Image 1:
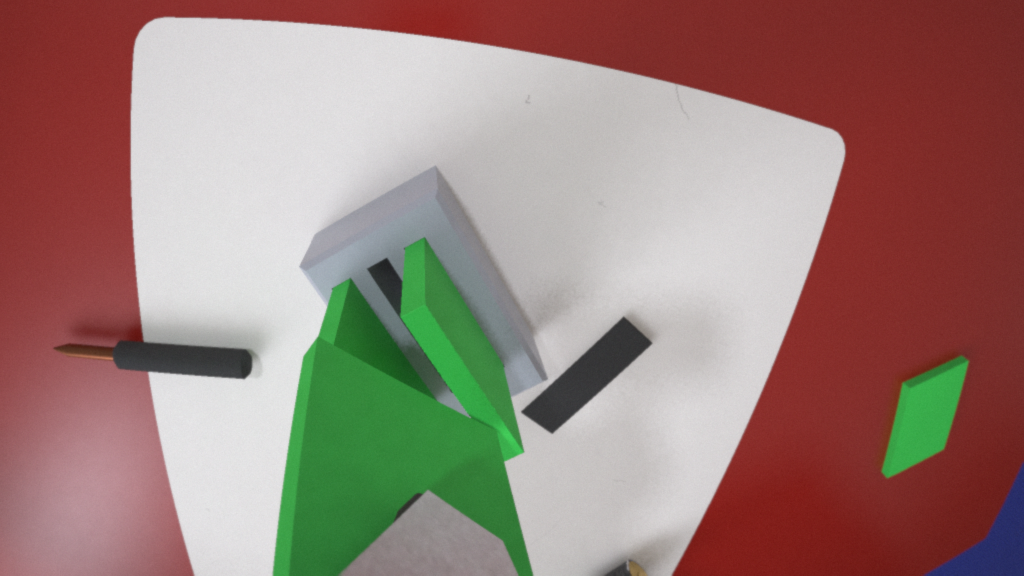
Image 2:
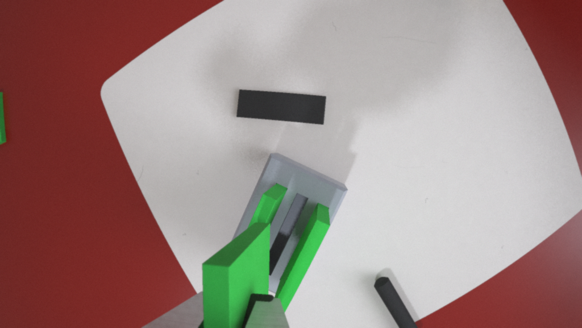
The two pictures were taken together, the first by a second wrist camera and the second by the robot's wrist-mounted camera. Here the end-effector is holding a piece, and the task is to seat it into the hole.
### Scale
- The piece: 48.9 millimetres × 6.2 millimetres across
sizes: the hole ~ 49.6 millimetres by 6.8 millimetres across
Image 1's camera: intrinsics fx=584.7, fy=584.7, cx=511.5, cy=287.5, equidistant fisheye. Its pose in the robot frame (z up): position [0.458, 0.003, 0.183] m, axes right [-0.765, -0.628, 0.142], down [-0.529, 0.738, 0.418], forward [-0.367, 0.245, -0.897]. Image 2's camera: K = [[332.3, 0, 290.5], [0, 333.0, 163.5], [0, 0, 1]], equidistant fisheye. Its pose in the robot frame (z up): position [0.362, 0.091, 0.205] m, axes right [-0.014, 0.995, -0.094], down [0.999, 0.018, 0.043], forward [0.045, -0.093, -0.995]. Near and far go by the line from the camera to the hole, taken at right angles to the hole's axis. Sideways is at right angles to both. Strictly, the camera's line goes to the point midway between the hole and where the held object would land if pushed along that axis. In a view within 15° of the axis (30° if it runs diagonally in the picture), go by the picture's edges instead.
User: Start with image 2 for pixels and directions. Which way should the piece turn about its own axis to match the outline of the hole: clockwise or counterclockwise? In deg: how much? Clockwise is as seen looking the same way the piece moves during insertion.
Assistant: Clockwise, 23.4°
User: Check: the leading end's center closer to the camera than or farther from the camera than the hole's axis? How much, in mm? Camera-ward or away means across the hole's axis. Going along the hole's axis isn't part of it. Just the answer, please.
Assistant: Farther, 9 mm
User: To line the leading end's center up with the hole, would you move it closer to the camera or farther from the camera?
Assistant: Closer
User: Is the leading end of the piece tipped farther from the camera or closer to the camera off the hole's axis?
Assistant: Farther
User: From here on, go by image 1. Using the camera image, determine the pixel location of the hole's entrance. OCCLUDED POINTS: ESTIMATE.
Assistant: [421, 329]
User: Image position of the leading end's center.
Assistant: [405, 396]
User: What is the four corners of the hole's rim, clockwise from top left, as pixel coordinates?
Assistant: [366, 268], [387, 257], [470, 384], [451, 393]
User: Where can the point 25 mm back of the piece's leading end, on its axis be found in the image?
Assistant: [411, 478]
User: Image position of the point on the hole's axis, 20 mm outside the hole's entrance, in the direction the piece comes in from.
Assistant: [421, 365]
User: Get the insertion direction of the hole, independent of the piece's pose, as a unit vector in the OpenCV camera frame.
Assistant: [-0.14, -0.42, 0.90]
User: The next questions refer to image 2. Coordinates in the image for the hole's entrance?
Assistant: [283, 235]
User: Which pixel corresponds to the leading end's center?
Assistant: [261, 279]
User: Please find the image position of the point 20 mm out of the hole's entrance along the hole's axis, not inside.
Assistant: [278, 246]
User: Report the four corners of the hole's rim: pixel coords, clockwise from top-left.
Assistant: [297, 192], [308, 198], [270, 275], [259, 270]
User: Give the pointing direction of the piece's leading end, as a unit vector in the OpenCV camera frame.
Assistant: [0.06, 0.04, 1.00]
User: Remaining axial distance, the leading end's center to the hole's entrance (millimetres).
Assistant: 45 mm
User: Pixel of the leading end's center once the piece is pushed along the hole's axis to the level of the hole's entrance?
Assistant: [276, 248]
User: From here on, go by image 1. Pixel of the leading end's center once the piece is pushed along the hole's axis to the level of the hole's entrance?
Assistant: [407, 306]
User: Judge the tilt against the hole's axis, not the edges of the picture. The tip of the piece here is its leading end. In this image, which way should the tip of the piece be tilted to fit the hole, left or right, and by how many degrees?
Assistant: Right, 3.0 degrees
